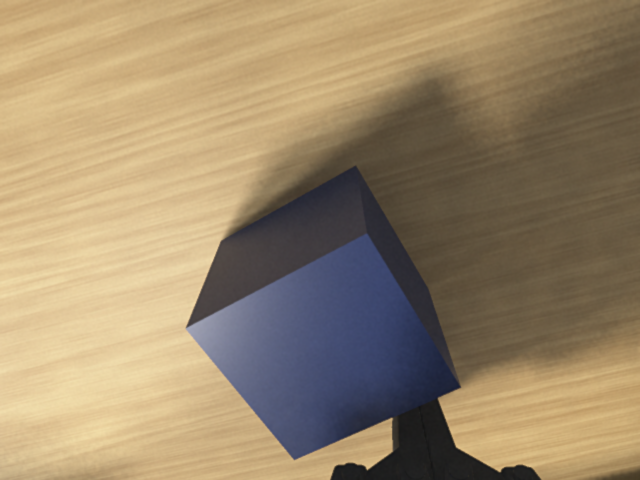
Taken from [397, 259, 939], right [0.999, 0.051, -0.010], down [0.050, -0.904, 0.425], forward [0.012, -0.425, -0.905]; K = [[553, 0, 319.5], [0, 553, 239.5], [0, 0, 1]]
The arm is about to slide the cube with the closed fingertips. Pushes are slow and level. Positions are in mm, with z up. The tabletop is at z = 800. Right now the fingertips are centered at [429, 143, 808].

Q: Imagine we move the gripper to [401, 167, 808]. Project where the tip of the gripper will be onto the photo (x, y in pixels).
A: [324, 334]

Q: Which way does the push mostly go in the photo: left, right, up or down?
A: left

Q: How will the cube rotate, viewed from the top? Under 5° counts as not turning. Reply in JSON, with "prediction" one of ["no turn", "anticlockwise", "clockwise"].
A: {"prediction": "clockwise"}
